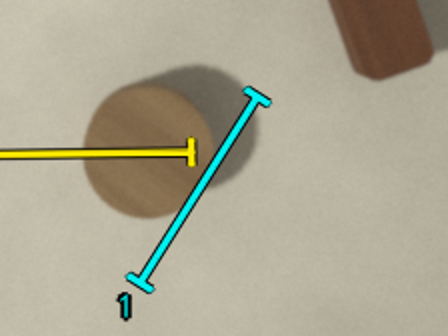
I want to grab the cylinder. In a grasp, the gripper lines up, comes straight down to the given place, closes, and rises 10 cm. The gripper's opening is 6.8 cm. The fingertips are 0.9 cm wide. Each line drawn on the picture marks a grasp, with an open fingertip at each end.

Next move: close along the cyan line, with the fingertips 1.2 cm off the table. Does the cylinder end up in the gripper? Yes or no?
No
